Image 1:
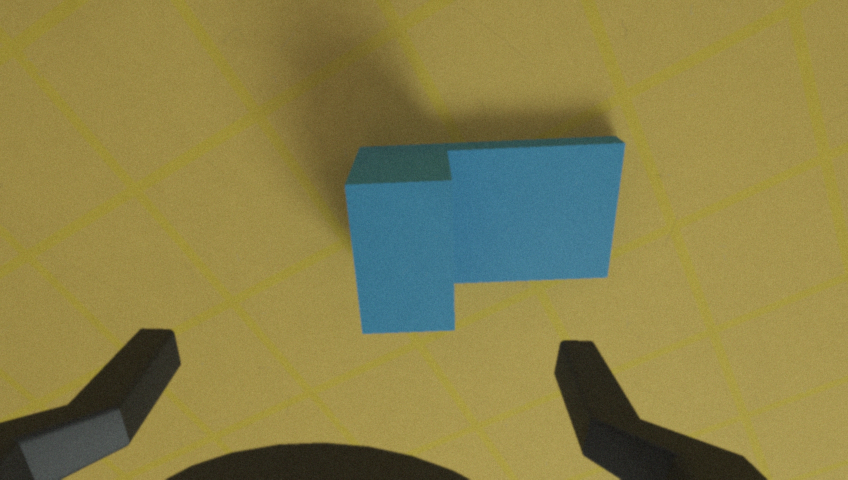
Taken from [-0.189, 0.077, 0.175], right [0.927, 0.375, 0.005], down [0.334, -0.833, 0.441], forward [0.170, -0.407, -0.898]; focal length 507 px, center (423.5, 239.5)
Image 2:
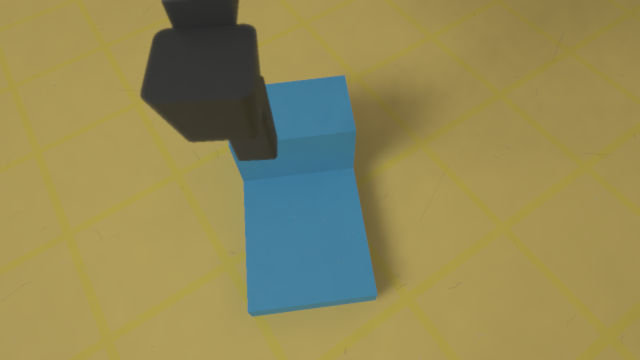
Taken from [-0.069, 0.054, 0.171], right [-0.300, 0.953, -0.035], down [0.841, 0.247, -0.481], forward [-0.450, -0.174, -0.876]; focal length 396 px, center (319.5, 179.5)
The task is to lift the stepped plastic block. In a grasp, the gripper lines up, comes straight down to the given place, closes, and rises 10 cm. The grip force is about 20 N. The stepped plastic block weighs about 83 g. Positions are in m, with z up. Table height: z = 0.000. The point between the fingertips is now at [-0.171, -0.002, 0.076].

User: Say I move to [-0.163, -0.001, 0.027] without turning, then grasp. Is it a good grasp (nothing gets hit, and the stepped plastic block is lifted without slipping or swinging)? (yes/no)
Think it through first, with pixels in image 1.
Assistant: Open fingertips: [265, 260] and [544, 268]
Their height above the table: 0.027 m
Way in: clear.
The fingers overlap it by 0.012 m from their tips.
Width at the pads: 0.030 m
Once gripped, the pads press on it about 5° from head-on.
Weight: about 83 g
Center of mass: [447, 227], 0.016 m horizontally from the middle of where it's gripped
The pads can hold that.
Answer: yes
